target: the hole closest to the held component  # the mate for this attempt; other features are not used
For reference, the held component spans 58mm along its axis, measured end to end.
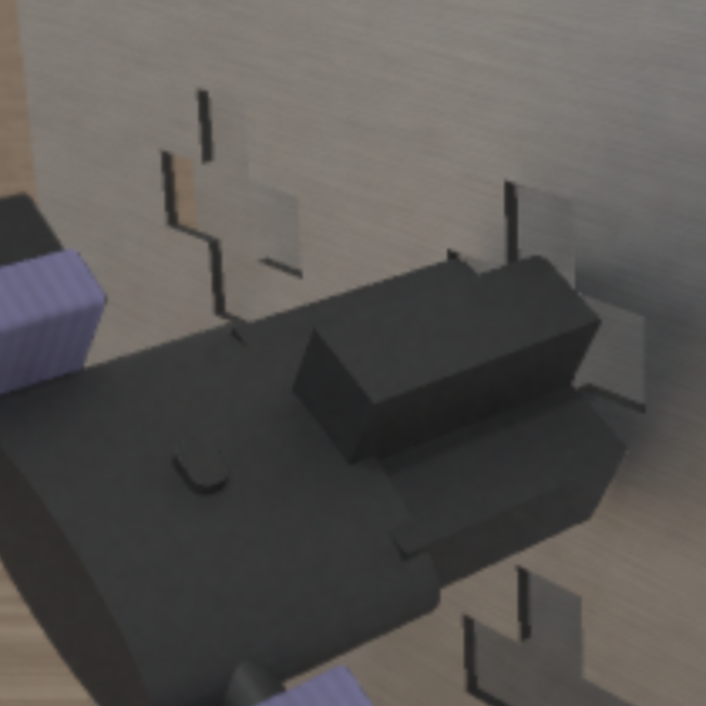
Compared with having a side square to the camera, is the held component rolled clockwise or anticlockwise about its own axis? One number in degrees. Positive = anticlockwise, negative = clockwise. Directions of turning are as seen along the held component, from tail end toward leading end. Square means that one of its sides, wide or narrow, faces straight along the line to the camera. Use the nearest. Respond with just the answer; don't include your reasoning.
30
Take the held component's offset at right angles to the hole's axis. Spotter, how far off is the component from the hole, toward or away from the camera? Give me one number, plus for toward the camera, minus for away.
-3.1 mm
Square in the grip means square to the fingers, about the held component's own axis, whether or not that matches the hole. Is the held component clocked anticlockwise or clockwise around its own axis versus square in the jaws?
anticlockwise
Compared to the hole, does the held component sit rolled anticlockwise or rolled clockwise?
clockwise
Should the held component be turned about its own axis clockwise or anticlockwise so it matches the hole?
anticlockwise
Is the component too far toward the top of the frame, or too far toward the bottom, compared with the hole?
Too far toward the bottom
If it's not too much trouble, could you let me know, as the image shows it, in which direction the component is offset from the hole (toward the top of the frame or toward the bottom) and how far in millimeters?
Toward the bottom of the frame, 5.2 mm
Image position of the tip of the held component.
x=530, y=382
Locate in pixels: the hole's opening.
x=541, y=327
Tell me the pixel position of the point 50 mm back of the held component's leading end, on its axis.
x=127, y=538
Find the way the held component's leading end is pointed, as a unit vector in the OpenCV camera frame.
[0.69, -0.20, 0.70]
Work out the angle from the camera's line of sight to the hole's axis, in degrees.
52°
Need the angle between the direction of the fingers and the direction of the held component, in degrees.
0°
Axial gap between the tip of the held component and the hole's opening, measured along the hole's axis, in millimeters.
1.7 mm
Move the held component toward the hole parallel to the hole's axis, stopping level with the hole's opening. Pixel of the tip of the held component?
x=541, y=377
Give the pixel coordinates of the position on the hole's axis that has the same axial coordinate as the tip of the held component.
x=530, y=331
